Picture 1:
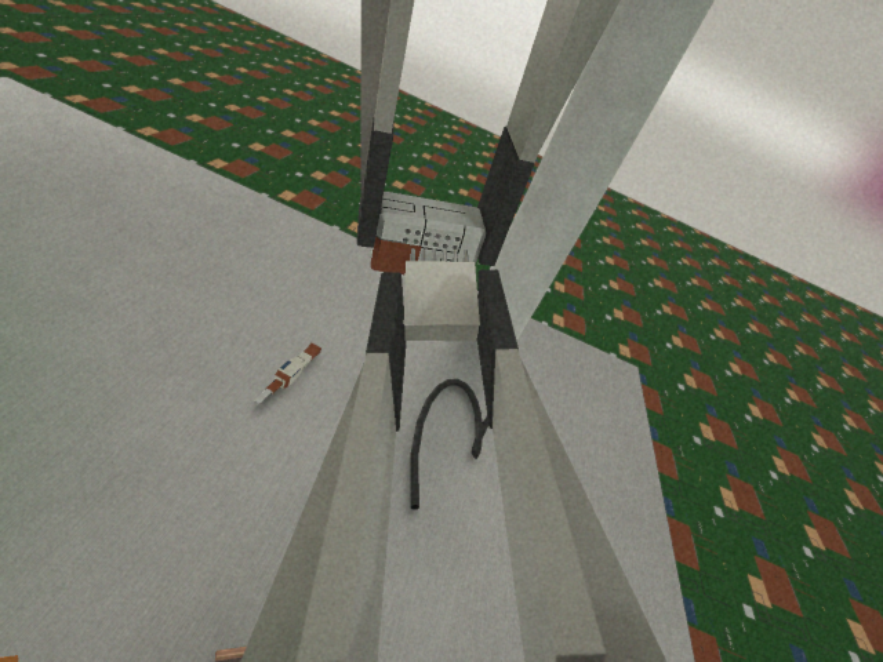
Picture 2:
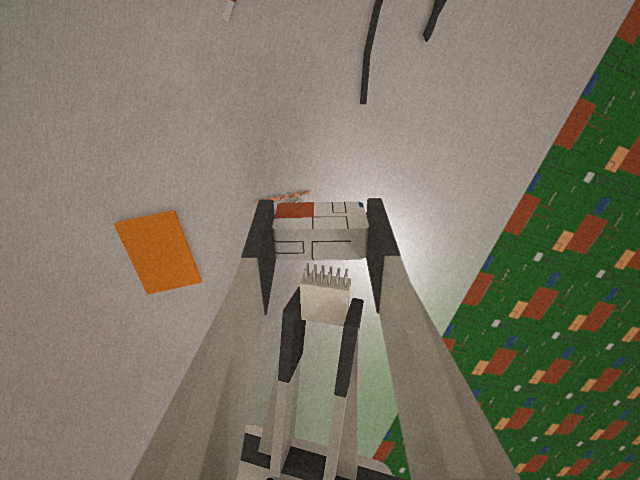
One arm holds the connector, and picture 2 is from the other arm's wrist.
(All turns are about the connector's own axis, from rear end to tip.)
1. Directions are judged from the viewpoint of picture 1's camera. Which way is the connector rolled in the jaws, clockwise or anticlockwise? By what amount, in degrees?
Clockwise, 4°

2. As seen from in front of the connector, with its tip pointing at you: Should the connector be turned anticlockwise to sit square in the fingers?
No
